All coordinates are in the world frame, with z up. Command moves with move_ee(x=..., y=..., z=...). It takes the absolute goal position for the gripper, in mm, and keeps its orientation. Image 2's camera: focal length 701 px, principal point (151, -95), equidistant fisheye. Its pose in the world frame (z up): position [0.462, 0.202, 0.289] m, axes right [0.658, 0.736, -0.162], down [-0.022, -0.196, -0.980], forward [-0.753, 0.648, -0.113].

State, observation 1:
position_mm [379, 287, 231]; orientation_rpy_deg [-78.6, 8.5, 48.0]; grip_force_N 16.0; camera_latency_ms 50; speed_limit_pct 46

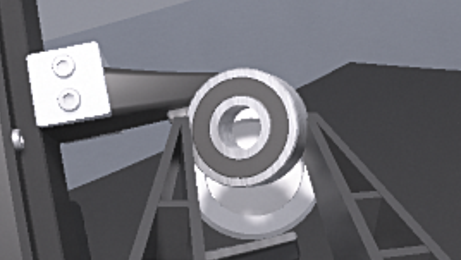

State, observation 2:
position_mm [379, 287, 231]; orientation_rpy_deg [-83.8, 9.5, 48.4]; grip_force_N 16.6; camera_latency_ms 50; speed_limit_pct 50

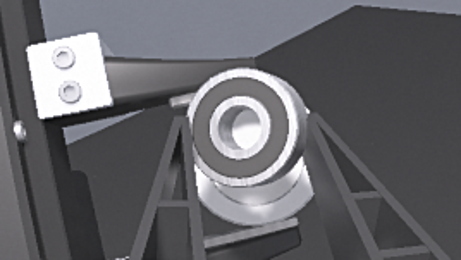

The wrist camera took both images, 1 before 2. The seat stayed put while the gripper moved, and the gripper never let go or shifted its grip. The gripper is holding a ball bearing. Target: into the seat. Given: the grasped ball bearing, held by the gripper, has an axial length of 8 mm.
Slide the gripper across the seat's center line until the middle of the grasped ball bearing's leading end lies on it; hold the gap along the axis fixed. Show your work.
Now at [379, 287, 231]
Move by [1, -2, -5]
x: 379 + 1 = 380
y: 287 - 2 = 285
z: 231 - 5 = 226
Answer: move_ee(x=380, y=285, z=226)

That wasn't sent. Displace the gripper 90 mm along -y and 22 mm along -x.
move_ee(x=357, y=197, z=231)
